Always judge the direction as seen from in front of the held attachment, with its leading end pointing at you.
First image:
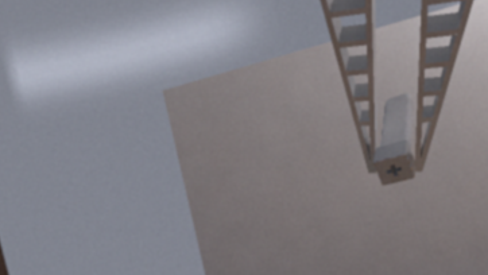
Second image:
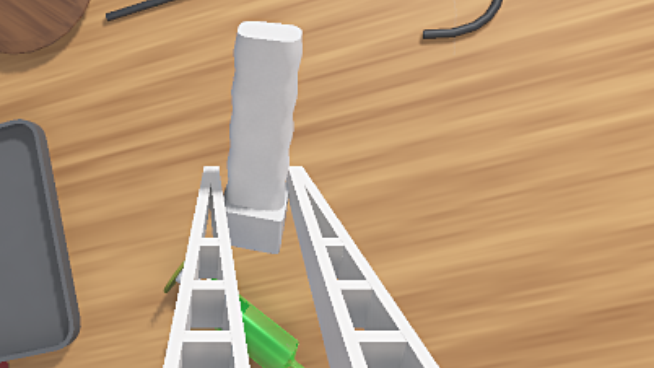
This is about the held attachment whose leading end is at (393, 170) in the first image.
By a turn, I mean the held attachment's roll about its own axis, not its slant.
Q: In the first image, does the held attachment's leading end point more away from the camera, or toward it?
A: toward

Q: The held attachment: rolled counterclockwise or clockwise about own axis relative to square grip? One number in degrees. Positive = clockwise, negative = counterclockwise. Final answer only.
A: -16

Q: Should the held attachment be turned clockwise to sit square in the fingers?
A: yes
